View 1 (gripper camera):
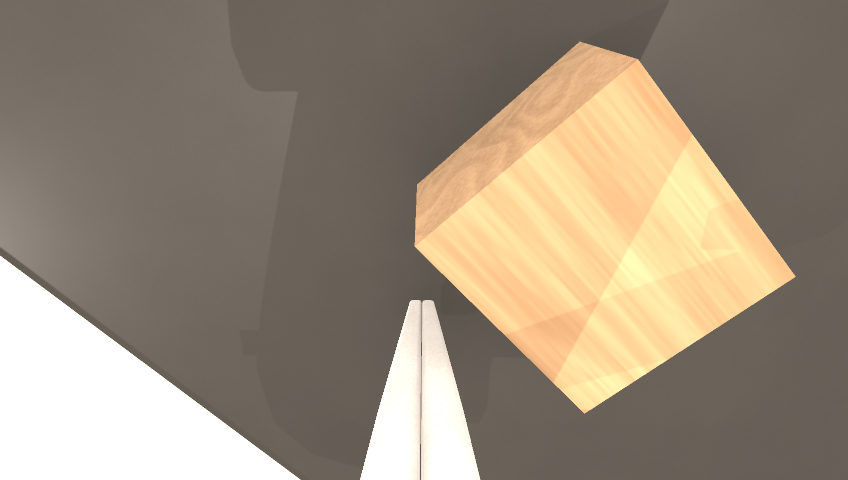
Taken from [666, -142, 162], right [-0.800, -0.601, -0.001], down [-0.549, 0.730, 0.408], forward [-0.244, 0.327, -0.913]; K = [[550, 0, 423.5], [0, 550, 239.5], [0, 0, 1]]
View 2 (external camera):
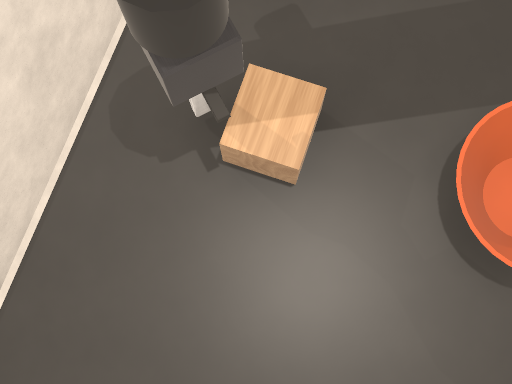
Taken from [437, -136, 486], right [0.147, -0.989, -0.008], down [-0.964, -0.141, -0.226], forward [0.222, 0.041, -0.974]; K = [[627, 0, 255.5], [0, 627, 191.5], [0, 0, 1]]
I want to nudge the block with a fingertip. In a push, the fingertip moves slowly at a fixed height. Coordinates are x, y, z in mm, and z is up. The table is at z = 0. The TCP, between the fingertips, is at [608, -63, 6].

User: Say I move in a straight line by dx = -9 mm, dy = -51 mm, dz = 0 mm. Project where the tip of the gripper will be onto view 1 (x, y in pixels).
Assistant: [546, 217]

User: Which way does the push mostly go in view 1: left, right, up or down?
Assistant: right

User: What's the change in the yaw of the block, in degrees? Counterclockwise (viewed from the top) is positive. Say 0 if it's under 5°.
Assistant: 0
